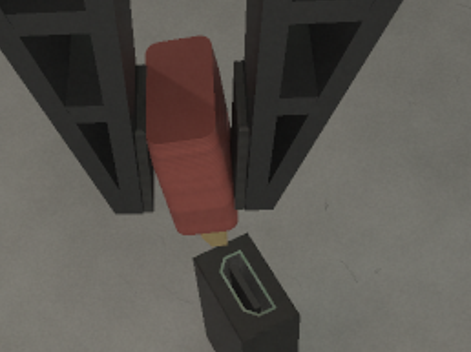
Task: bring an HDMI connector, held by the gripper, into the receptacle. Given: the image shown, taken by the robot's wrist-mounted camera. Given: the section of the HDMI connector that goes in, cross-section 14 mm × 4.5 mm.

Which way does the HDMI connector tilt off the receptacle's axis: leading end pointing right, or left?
Right
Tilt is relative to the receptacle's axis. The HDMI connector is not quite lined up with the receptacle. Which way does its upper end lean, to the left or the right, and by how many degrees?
To the left, 4°
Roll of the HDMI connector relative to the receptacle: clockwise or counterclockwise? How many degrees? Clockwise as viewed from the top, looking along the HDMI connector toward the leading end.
Clockwise, 24 deg
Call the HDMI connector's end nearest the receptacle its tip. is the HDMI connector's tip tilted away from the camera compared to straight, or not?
yes
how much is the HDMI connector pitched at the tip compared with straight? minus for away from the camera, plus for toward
-2°
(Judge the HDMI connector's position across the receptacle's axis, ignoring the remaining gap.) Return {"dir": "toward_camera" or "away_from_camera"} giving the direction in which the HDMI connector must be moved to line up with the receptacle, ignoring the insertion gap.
{"dir": "toward_camera"}
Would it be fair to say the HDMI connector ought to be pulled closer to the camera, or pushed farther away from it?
pulled
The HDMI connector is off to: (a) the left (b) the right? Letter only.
a
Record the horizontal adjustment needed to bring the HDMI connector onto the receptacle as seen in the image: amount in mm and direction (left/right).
5 mm right
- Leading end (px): [213, 213]
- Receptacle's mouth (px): [244, 284]
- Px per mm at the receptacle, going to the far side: 4.3
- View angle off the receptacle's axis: 30 deg
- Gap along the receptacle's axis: 24 mm
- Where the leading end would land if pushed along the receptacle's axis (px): [221, 279]
